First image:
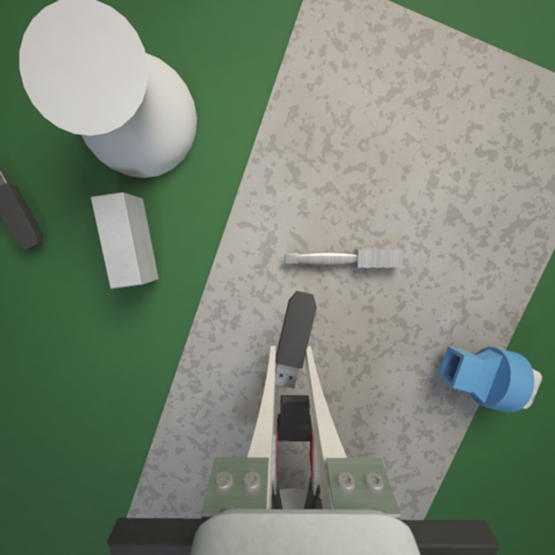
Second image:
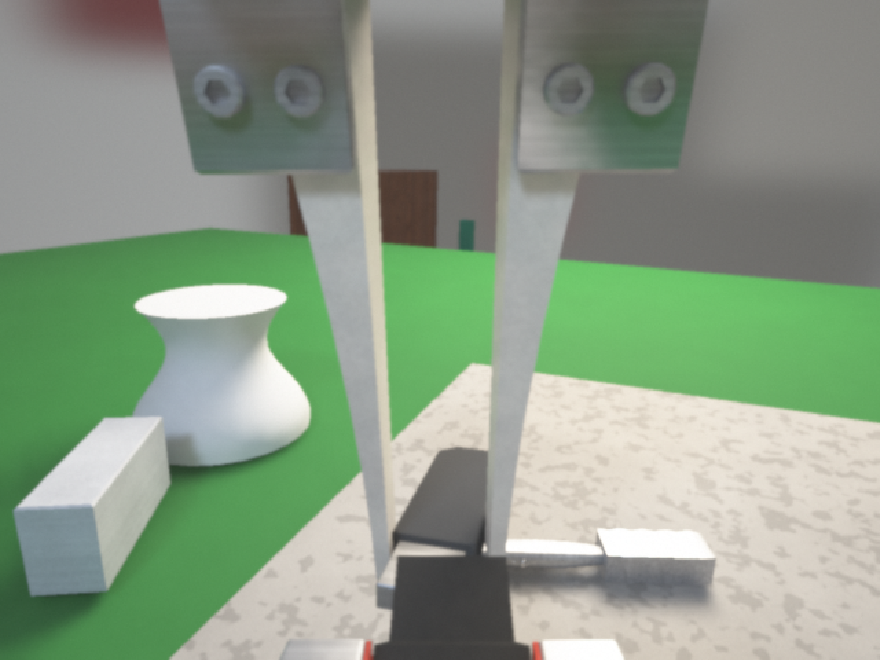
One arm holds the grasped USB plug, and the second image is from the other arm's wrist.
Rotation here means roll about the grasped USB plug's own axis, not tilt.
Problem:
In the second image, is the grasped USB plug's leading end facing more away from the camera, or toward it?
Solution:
Toward
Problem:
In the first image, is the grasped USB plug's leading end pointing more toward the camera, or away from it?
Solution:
Away
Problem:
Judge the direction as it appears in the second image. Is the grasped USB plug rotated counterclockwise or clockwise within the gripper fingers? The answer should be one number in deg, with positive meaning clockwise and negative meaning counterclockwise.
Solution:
2
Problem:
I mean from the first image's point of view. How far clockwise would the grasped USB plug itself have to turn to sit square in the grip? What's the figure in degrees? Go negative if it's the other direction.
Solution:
2
